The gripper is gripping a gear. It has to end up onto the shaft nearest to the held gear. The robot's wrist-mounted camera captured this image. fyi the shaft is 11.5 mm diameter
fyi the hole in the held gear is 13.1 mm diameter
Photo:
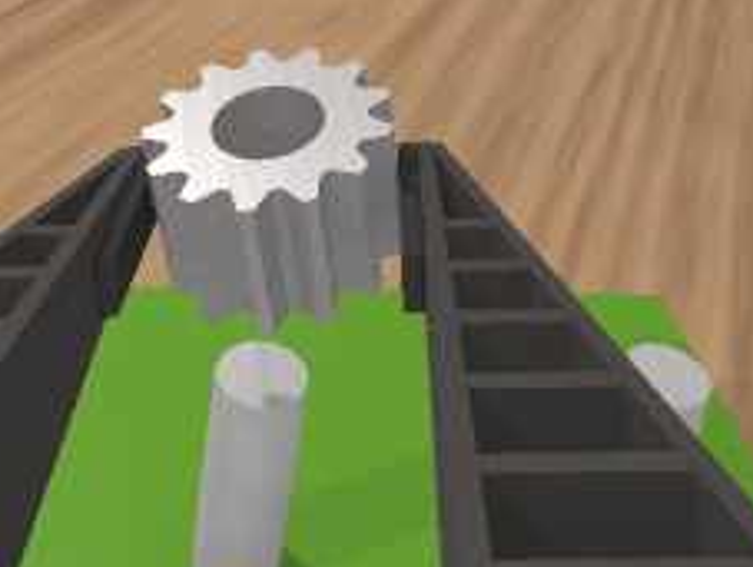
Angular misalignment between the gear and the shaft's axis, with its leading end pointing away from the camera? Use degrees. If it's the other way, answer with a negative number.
9
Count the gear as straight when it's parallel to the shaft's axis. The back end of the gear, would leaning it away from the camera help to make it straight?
Yes
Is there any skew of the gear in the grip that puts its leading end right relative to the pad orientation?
Yes
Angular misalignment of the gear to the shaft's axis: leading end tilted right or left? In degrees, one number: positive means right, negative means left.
13
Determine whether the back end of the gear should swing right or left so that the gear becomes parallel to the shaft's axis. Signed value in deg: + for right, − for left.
13
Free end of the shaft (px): (261, 373)
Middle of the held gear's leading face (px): (286, 238)
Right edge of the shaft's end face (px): (307, 379)
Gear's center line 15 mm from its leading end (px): (270, 139)
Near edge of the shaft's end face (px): (256, 407)
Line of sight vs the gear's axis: 47°
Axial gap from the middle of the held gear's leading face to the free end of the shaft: 19.5 mm
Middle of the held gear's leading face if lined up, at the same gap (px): (280, 239)
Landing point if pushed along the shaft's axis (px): (267, 371)
